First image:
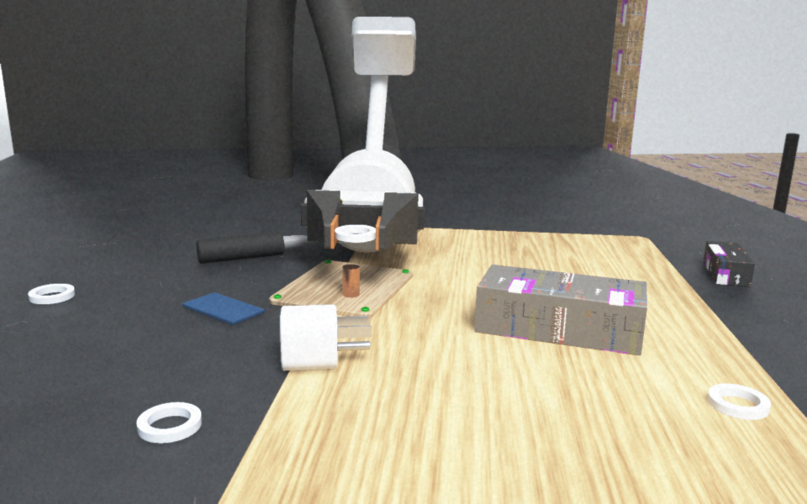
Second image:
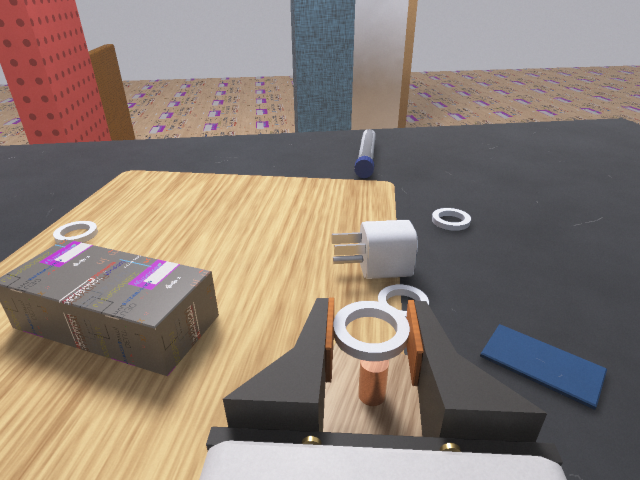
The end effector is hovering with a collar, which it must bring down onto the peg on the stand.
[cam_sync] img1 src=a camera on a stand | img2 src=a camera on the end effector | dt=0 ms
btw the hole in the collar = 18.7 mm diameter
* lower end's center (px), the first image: [355, 236]
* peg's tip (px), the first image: [351, 266]
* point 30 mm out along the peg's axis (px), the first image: [350, 222]
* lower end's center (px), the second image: [370, 334]
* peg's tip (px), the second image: [374, 361]
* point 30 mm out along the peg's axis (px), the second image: [379, 301]
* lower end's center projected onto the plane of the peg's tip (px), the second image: [367, 370]
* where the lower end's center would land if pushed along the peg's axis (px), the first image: [356, 264]

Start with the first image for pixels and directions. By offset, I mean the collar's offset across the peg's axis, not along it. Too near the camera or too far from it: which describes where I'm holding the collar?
Too far from it.

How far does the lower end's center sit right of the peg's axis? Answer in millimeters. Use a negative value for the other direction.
3

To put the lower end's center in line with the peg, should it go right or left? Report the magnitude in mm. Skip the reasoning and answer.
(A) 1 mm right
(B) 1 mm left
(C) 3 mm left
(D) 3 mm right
C

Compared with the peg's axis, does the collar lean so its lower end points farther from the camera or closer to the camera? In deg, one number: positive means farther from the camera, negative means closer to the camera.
0
